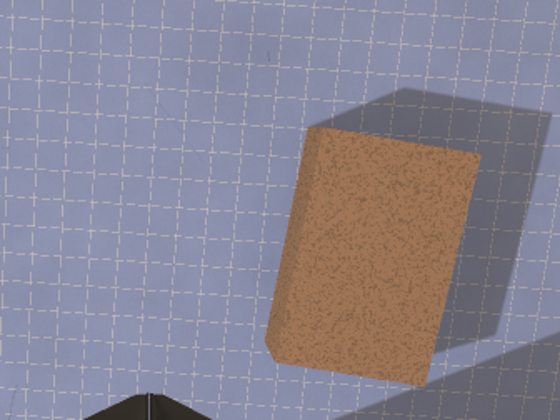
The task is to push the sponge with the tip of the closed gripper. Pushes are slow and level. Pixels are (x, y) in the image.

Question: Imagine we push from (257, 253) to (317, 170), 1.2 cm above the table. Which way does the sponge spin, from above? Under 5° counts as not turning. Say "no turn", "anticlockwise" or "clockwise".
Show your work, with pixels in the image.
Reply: In the image, it goes mostly up.
The center of mass is at (365, 254).
The push's line passes left of the center of mass.
Pushing up, left of the center of mass, turns it clockwise.
Answer: clockwise
